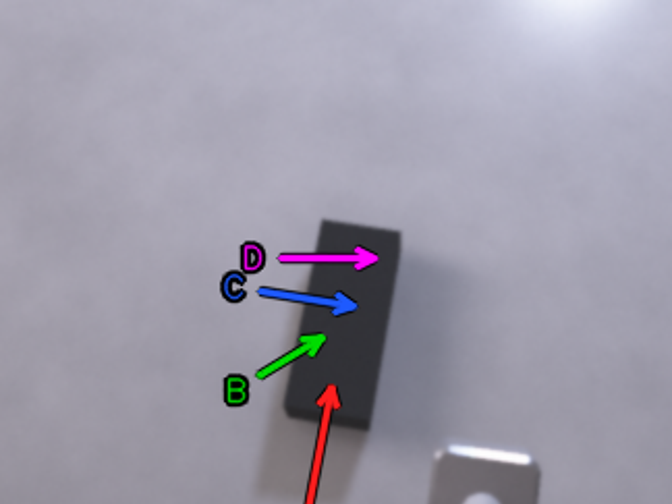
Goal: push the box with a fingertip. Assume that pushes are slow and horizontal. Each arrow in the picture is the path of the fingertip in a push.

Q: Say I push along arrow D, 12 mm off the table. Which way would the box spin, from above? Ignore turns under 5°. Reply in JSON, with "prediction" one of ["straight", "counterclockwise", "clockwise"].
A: {"prediction": "clockwise"}
